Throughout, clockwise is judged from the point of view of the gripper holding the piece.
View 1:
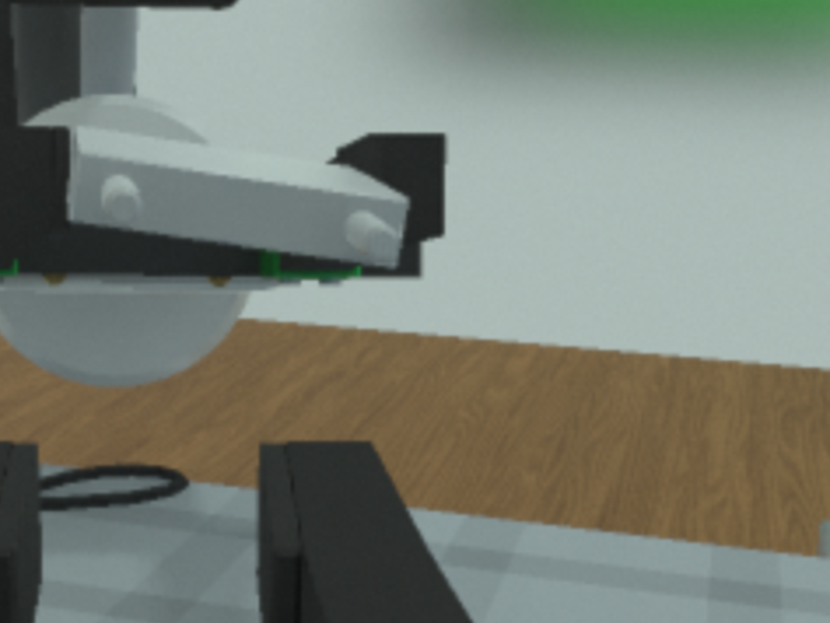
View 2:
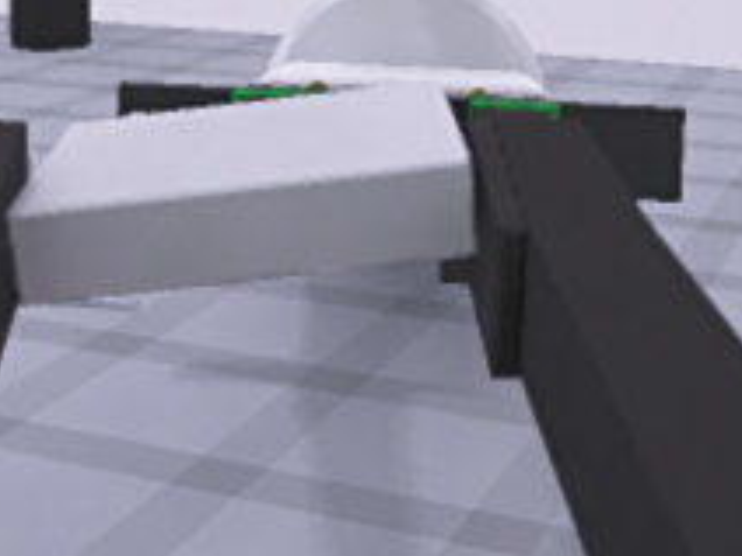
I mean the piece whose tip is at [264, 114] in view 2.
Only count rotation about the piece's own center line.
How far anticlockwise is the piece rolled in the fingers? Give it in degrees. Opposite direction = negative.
+7
